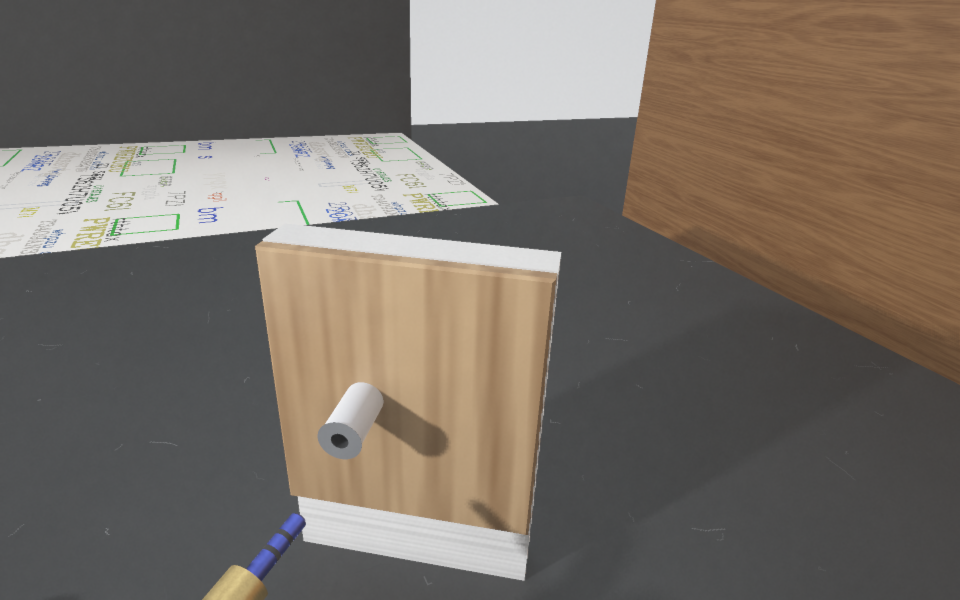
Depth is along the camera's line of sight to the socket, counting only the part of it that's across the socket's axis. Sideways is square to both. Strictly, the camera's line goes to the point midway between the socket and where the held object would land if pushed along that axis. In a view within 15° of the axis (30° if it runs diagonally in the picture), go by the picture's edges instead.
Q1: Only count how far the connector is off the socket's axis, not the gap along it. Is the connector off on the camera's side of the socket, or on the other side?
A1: the other side

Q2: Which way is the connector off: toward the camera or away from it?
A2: Away from the camera, 7.9 mm.

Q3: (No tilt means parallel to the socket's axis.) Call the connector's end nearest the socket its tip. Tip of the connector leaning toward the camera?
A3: Yes

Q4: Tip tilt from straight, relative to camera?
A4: 13° toward the camera.

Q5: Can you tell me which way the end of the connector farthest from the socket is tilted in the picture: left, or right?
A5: Left
